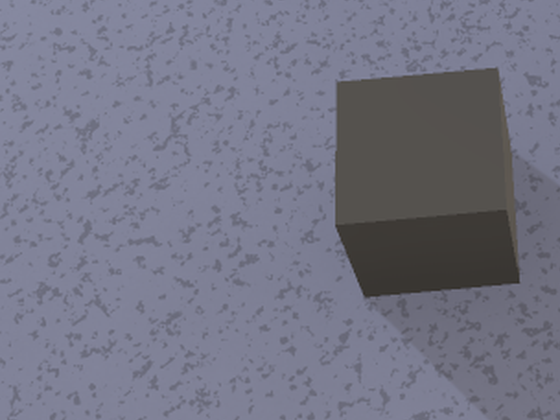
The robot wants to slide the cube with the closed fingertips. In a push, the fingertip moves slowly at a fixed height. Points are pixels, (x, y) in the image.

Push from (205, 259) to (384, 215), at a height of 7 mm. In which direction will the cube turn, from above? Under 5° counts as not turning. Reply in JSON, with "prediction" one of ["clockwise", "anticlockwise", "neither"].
{"prediction": "neither"}
